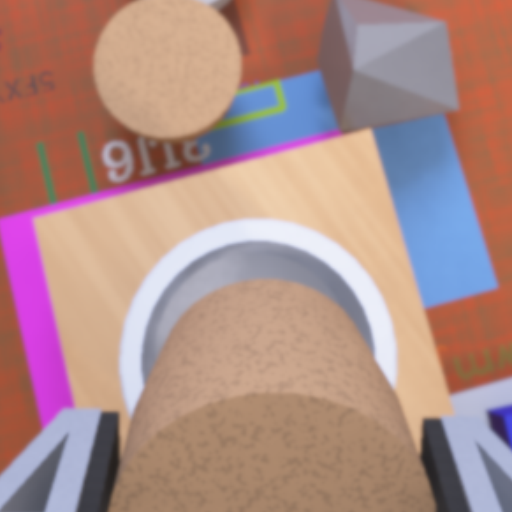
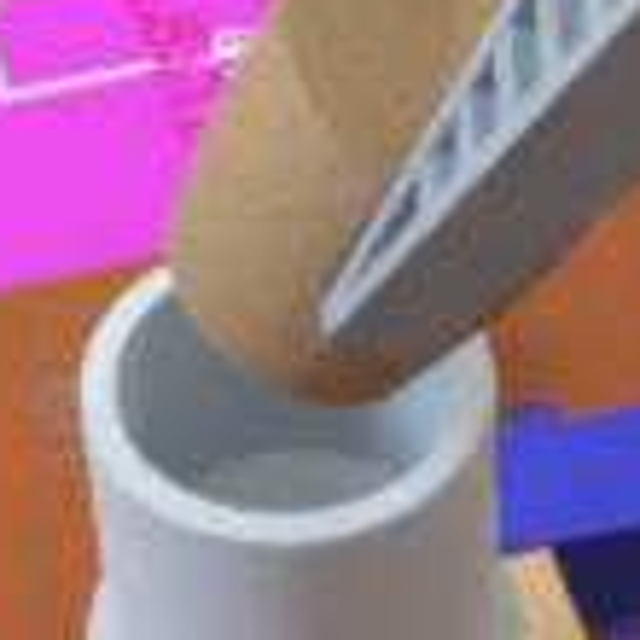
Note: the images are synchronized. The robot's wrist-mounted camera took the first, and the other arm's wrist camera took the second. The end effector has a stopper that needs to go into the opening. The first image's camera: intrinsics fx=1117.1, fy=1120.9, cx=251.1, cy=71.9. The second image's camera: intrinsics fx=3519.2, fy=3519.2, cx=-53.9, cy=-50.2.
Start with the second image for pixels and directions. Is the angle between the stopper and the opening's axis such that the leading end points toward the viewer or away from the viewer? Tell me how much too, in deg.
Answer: 1 deg away
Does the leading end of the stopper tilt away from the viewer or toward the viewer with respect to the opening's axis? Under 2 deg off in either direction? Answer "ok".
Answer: ok
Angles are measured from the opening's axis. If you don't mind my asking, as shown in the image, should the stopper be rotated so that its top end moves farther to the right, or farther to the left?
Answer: Its top end should move 31° farther to the left.
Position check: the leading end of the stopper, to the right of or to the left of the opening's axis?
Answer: Right
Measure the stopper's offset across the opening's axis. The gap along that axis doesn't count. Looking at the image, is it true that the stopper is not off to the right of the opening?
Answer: No
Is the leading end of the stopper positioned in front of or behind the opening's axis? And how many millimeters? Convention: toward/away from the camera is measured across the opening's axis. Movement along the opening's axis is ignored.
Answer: 0.3 mm behind
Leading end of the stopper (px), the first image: [264, 371]
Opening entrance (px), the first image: [258, 359]
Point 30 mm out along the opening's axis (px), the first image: [265, 367]
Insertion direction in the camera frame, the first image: [-0.02, 0.22, 0.98]
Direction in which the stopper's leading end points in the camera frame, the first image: [-0.02, -0.32, 0.95]
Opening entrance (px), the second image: [286, 378]
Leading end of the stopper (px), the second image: [292, 288]
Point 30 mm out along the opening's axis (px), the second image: [269, 151]
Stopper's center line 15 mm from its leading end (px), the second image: [373, 187]
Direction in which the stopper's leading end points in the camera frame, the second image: [-0.42, 0.66, 0.62]
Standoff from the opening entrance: 11.8 mm
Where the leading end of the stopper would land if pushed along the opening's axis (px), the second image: [298, 375]
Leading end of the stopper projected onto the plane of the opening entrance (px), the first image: [261, 367]
